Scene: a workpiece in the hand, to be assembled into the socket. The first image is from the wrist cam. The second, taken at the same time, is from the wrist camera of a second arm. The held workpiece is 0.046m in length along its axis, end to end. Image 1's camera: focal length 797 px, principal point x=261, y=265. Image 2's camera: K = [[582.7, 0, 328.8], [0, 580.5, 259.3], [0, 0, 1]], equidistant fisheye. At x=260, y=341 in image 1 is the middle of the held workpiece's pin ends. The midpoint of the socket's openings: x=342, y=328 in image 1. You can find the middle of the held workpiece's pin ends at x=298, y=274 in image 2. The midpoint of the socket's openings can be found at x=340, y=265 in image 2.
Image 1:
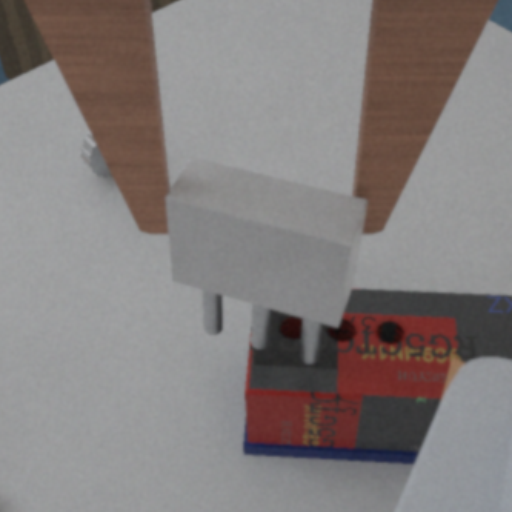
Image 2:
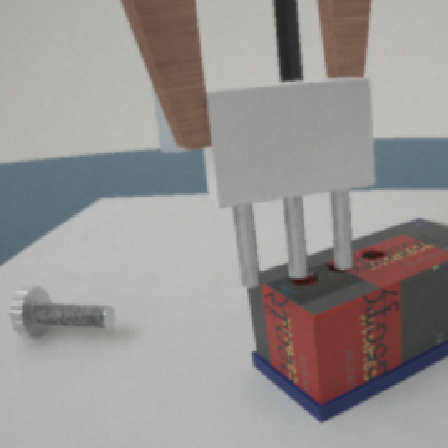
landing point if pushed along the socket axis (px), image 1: x=261, y=357
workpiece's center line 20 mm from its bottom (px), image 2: x=292, y=195
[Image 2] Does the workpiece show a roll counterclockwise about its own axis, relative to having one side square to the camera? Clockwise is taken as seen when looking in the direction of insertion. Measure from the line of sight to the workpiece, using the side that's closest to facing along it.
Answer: yes
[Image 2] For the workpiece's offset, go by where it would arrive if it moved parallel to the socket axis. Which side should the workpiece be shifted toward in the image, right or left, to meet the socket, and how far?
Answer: Right, 11.0 mm
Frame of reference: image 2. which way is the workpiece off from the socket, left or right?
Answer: left
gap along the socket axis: 6.9 mm
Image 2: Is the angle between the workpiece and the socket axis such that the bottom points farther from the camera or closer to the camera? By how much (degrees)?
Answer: 3.7° closer
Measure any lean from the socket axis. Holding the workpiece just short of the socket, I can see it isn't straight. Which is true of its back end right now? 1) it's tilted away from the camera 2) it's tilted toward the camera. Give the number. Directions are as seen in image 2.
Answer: 1
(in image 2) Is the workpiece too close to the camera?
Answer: Yes.
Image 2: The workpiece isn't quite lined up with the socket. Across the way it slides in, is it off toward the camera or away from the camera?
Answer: toward
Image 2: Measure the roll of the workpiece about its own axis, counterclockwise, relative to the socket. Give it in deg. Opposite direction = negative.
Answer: -14.6
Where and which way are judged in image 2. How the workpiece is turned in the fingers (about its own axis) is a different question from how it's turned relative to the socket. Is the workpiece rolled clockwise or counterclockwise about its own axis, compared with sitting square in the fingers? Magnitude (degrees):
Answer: 18.7° clockwise
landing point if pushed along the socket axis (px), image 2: x=301, y=299
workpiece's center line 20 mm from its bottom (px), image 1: x=263, y=286
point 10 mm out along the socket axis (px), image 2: x=338, y=232
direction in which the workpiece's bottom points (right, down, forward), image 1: [-0.03, 0.67, 0.74]
